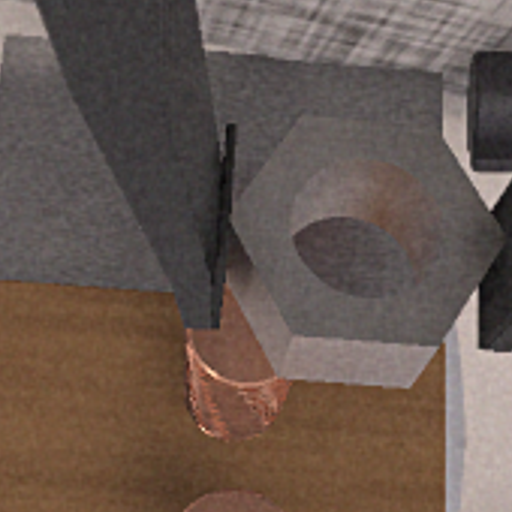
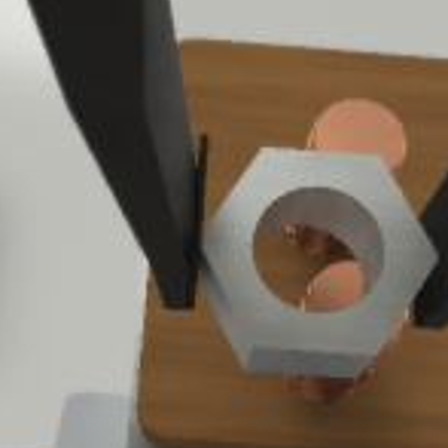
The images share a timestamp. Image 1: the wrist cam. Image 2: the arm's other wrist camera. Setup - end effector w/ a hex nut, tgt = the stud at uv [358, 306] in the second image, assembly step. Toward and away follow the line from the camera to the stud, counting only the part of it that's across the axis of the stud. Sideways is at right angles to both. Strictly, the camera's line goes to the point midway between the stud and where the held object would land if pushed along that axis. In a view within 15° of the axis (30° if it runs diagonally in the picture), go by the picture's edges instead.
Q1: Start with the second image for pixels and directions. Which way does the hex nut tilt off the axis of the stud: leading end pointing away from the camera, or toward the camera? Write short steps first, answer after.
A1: If it were straight, the hex nut would be seen about 22° from end-on
It's seen about 19° from end-on
Its tail end leans 22 - 19 = 3° toward the camera, so its leading end points away from the camera
=> away

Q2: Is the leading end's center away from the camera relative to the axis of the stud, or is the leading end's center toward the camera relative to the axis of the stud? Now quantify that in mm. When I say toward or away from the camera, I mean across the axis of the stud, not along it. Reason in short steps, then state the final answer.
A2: The second image: leading end at [303, 281], stud at [358, 306]
The first image: leading end at [346, 279], stud at [247, 328]
Let g be the gap along the axis, d the offset away from the second image's camera, and s the offset to the right in the second image
s ≈ -12.8 mm
In the second image it looks -1.8 mm out along the axis: 0.38 g + 0.92 d + 0.07 s = -1.8
In the first image it looks 11.8 mm out along the axis: 0.32 g - 0.9 d + 0.3 s = 11.8
Solving: g = 21.3 mm, d = -9.8 mm
=> 9.8 mm toward
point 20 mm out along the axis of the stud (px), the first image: [254, 292]
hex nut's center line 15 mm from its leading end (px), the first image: [361, 241]
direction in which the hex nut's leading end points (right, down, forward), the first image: [-0.06, 0.36, 0.93]
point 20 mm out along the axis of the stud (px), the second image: [378, 275]
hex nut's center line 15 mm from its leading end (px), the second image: [314, 258]
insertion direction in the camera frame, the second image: [-0.04, 0.31, 0.95]
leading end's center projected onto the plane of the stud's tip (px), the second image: [288, 314]
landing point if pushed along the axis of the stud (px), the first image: [329, 318]
